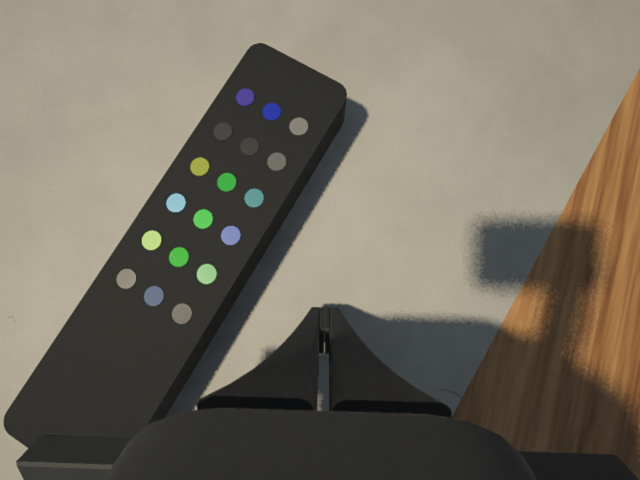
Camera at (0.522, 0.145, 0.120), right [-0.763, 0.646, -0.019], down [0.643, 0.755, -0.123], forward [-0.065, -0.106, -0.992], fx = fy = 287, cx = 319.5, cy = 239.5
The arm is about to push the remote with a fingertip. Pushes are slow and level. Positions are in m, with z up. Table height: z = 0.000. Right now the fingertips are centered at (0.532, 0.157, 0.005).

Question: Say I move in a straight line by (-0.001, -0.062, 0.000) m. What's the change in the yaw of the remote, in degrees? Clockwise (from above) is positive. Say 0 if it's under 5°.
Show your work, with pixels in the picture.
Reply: The push goes from (324, 317) to (229, 197).
In the picture, it goes mostly up.
The center of mass is at (196, 249). Projected to the push's height, it's at (200, 250).
The push's line passes right of the center of mass.
Pushing up, right of the center of mass, turns it counterclockwise.
Answer: -21

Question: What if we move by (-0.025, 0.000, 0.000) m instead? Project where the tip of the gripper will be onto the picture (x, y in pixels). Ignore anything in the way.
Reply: (373, 275)
